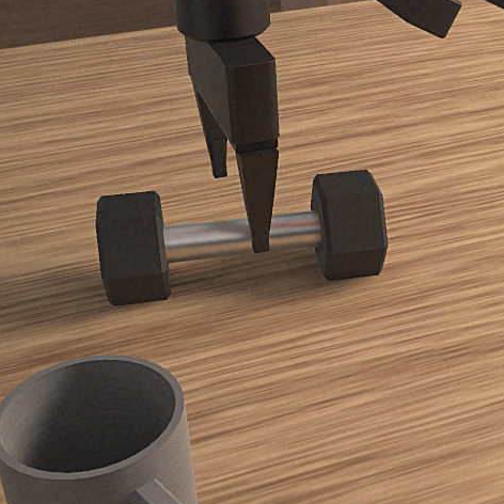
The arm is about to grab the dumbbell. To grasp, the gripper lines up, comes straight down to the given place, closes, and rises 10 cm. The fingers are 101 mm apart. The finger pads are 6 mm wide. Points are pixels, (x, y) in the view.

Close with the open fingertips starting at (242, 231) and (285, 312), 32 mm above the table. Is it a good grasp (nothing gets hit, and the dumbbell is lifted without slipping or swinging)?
No
